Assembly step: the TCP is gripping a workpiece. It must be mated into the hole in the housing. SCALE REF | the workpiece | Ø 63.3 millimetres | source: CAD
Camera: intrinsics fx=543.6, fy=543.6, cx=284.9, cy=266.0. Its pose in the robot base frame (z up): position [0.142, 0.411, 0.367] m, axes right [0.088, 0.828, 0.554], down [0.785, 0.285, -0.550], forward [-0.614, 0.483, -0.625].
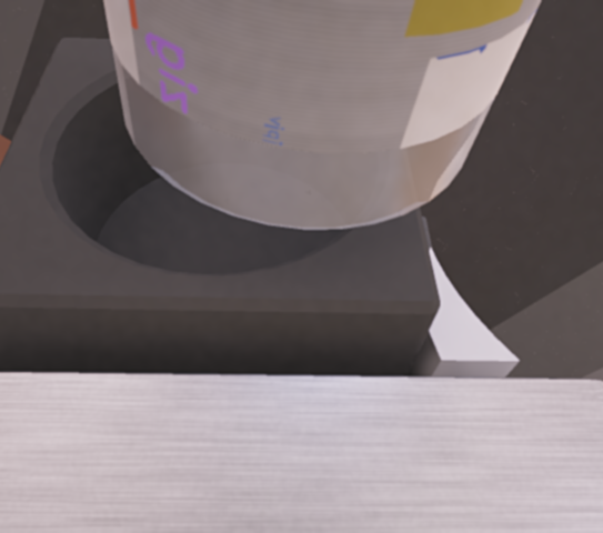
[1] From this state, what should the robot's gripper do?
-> Tilt the workpiece's tail end 3° left, pivoting on its leading end. Move the workpiece 0.016 m left and 0.007 m away from the camera. Then push it straight in.
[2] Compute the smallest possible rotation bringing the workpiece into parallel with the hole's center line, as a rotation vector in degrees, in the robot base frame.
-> [3, -1, -1]
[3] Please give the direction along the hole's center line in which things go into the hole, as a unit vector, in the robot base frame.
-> [0.00, 0.52, -0.85]
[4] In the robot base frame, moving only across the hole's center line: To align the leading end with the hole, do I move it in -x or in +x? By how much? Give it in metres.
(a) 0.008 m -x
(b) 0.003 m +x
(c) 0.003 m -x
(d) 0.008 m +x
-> a
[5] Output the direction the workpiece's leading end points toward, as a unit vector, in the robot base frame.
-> [-0.03, 0.48, -0.88]
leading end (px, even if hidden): (298, 107)
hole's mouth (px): (218, 140)
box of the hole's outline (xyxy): [50, 52, 379, 266]
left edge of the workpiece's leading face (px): (137, 98)
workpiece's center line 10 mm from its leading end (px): (305, 59)
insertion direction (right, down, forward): [-0.04, 0.62, 0.78]
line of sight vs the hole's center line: 51°
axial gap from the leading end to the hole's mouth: 0.013 m
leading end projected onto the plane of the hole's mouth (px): (294, 163)
